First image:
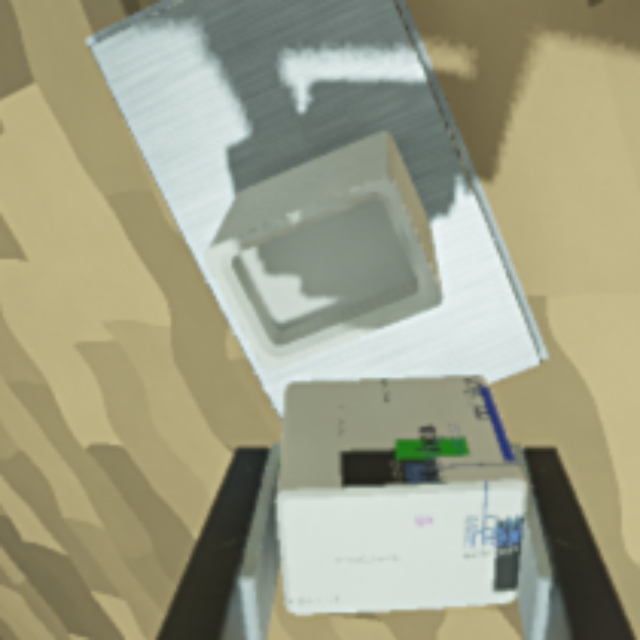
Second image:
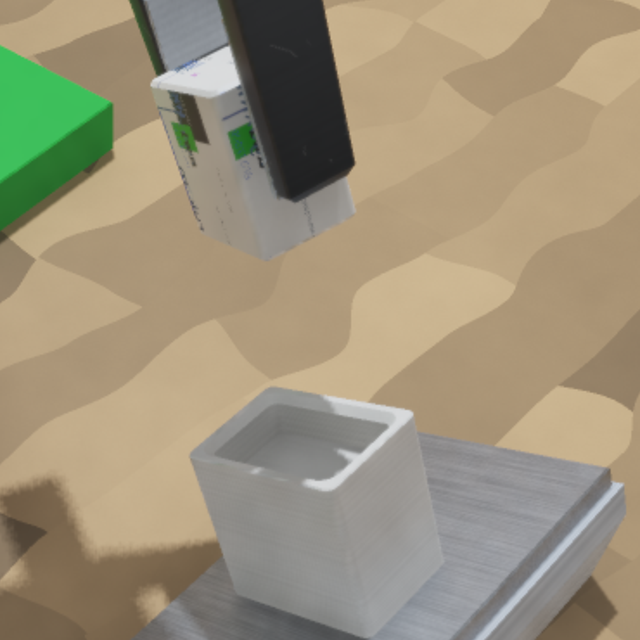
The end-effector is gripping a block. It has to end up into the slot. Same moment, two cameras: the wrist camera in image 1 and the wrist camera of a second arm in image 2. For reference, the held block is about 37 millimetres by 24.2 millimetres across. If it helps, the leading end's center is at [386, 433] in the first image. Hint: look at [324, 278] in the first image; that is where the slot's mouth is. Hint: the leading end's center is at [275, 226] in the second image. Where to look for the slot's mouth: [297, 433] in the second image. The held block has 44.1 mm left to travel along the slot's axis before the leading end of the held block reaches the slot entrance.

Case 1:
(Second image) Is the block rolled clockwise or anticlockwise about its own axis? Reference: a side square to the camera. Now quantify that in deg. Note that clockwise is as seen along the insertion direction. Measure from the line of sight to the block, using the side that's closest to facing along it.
anticlockwise, 21.1°
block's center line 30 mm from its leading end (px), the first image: [399, 528]
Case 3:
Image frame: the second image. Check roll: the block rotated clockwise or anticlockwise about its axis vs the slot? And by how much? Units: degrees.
clockwise, 22.7°
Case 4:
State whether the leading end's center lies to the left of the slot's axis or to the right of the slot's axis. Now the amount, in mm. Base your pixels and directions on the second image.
right, 7.6 mm
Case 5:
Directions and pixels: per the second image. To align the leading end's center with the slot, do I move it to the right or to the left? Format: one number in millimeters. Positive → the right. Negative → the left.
-7.6
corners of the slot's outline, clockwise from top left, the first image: [225, 261], [380, 197], [423, 295], [273, 353]
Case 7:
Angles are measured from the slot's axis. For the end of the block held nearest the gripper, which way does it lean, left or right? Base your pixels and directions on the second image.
left
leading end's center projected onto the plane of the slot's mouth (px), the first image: [385, 332]
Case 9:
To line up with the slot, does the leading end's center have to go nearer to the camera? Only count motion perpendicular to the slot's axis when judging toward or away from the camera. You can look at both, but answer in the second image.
yes
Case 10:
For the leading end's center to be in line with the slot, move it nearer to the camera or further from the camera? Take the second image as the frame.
nearer
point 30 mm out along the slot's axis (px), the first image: [315, 336]
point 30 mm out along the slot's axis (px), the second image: [266, 322]
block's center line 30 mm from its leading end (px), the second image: [235, 95]
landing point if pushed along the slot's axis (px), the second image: [318, 390]
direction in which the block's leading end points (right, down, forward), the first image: [-0.08, -0.35, 0.93]
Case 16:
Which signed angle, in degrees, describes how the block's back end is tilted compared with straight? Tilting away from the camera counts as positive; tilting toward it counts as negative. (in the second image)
+2.8°
